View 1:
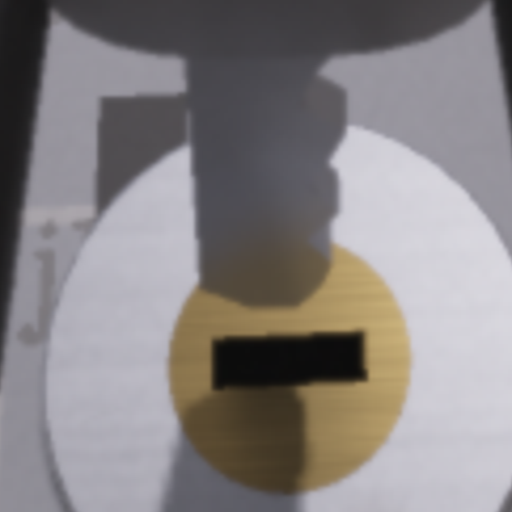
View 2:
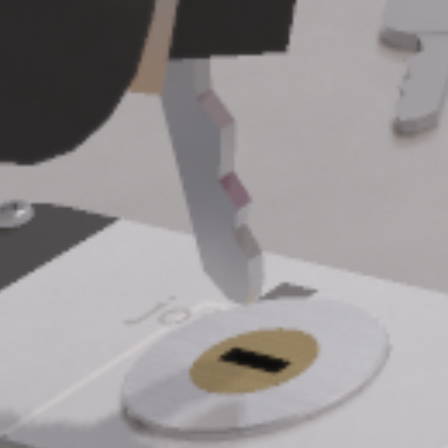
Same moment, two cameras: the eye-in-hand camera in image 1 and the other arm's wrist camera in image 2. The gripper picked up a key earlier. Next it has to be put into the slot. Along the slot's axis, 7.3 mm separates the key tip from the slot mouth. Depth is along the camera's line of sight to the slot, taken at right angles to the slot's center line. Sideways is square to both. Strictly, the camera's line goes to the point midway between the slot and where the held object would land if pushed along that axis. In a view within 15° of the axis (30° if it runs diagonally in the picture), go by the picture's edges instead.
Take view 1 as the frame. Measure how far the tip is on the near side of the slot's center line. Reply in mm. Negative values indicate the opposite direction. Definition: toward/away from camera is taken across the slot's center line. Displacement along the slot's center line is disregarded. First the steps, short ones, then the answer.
View 1: tip at [274, 287], slot at [289, 359]
View 2: tip at [244, 298], slot at [255, 360]
Let g be the gap along the axis, d the offset away from view 1's camera, and s the offset to the right in view 1
s ≈ -0.1 mm
In view 1 it looks 3.8 mm out along the axis: 0.34 g + 0.94 d = 3.8
In view 2 it looks 7.0 mm out along the axis: 0.89 g + 0.35 d - 0.3 s = 7.0
Solving: g = 7.3 mm, d = 1.4 mm
Answer: -1.4
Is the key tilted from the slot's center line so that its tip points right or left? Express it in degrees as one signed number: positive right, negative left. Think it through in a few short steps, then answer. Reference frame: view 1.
Tip at [274, 287]
30 mm back along its center line: [271, 45]
If it were straight, that would be at [228, 47]
The difference has a component of 42.6 px right
At about 20.42 px/mm, that's 42.6 / 20.42 = 2.1 mm
Its rear end leans asin(2.1 / 30) = 4° that way, so its tip points left
Answer: -4
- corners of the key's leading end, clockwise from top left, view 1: [252, 267], [296, 266], [297, 308], [252, 309]
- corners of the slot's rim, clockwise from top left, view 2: [216, 359], [234, 347], [293, 362], [275, 374]
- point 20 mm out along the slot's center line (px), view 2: [207, 203]
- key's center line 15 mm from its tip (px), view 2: [216, 180]
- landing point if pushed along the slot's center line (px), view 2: [261, 354]
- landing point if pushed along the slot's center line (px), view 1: [283, 335]
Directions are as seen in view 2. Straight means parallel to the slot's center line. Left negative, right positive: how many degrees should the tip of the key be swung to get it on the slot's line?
3°
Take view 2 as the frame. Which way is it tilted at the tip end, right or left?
left
